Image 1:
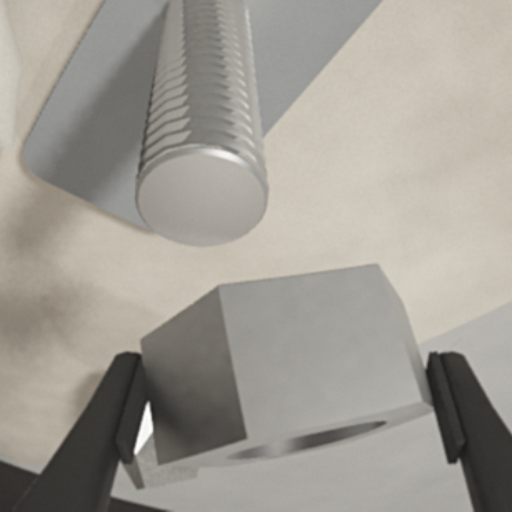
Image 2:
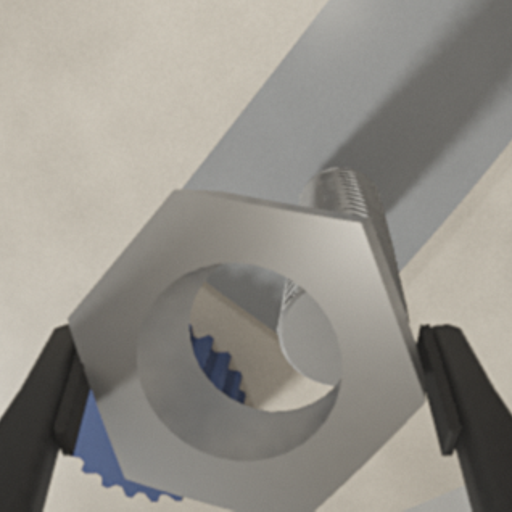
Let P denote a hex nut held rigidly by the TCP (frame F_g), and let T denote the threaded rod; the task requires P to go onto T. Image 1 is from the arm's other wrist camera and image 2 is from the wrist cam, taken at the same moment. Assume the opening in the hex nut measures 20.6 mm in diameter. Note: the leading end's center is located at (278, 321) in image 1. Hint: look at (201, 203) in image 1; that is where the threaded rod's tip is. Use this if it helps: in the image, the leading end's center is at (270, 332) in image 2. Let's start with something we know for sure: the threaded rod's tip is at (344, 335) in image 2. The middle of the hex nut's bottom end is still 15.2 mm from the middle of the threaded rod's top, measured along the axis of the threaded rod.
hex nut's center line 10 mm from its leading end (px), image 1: (294, 391)
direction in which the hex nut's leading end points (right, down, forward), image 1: [-0.22, -0.76, 0.61]
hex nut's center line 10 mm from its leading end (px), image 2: (251, 350)
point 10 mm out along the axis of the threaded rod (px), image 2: (344, 370)
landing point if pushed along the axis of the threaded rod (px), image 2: (280, 281)
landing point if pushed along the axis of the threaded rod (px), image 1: (268, 240)

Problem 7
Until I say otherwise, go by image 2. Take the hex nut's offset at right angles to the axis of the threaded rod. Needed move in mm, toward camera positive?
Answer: -8 mm

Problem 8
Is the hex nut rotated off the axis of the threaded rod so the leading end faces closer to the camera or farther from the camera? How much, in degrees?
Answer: 17° farther

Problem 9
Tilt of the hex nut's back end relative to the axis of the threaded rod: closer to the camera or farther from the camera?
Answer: closer

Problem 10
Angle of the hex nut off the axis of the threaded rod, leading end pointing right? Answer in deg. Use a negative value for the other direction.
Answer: 7

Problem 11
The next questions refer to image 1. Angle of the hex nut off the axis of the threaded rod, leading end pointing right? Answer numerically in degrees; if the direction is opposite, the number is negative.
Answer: -7

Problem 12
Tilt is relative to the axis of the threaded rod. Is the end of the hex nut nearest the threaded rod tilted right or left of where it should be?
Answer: left
